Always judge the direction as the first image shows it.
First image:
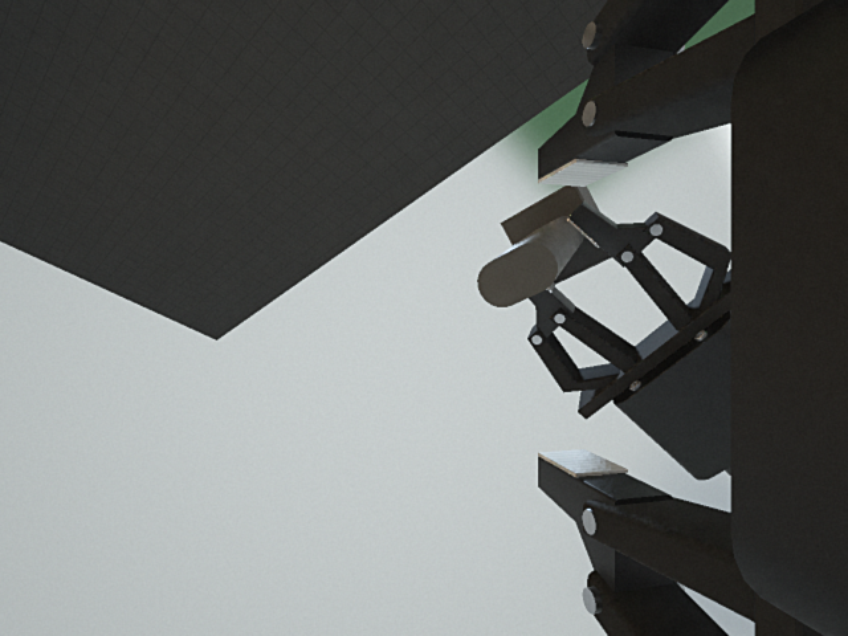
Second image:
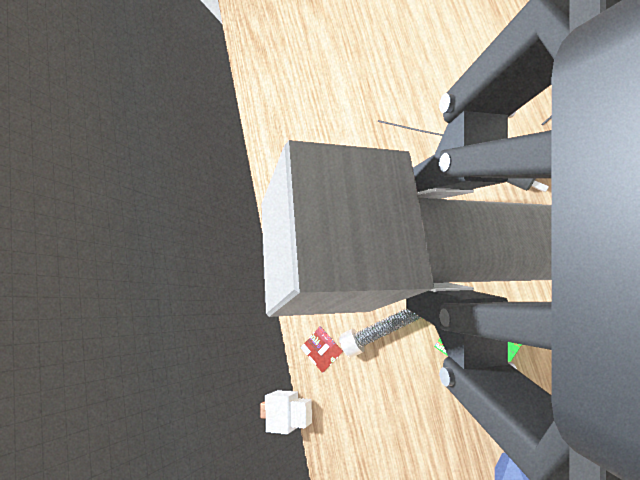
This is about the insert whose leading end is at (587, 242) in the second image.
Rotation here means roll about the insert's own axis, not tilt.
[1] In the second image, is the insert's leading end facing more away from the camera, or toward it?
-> Away

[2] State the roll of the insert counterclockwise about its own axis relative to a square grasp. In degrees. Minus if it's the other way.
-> -18

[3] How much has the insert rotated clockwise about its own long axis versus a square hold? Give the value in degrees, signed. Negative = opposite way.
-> +18
